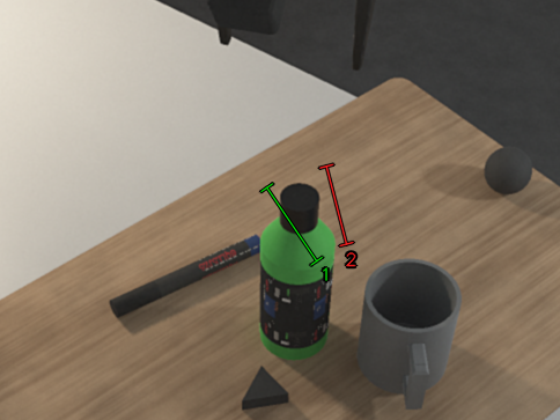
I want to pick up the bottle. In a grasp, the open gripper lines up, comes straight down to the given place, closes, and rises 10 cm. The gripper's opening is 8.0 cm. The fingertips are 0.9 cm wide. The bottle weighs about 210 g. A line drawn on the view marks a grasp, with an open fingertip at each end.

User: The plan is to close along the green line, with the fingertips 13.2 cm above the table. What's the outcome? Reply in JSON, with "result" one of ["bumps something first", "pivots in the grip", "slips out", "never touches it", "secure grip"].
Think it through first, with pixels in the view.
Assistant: Open fingertips: (266, 187) and (316, 261)
Way in: clear.
The fingers overlap it by 2.3 cm from their tips.
Width at the pads: 2.7 cm
Once gripped, the pads press on it about 5° from head-on.
Weight: about 210 g
Center of mass: (296, 281), 0.7 cm horizontally from the middle of where it's gripped
The pads can hold that.
Answer: {"result": "secure grip"}
